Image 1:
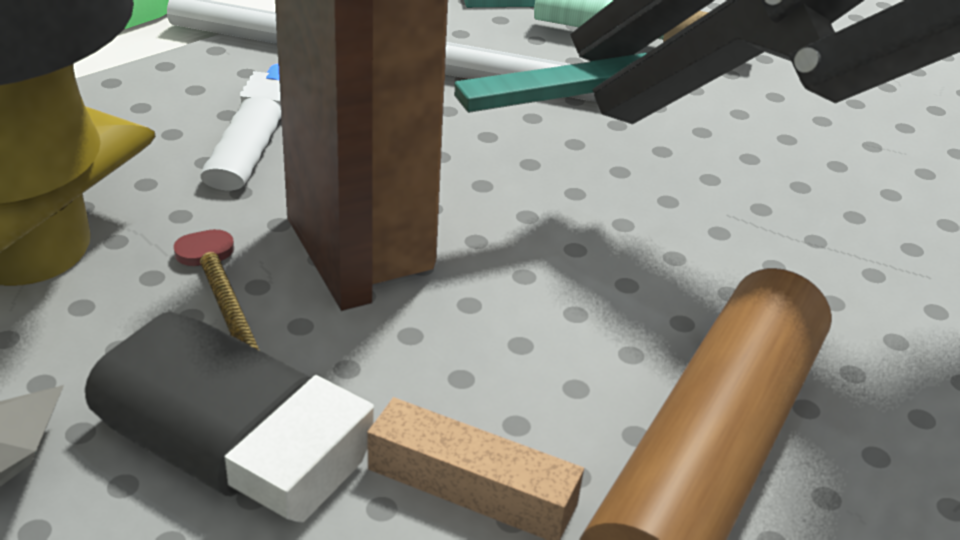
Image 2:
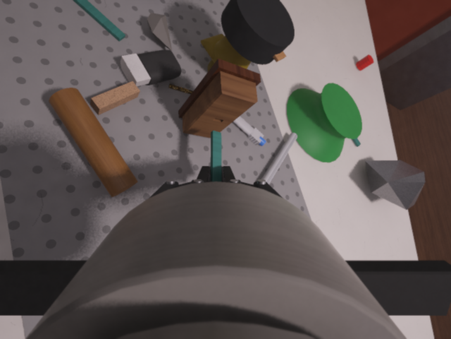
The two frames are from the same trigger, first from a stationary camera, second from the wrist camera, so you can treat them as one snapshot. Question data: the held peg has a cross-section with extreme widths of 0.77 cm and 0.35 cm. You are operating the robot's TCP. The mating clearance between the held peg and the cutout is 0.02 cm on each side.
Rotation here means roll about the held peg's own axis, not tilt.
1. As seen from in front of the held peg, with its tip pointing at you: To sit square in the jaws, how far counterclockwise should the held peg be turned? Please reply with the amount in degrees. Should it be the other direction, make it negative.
-30.6
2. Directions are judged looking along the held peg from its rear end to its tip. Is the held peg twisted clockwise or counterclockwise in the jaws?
clockwise
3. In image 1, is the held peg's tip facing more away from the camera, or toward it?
toward
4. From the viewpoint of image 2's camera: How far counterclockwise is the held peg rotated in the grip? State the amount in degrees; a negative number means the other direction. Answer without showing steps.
-30.6
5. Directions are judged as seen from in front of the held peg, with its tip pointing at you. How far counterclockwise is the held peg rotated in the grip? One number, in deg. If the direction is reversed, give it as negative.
30.6
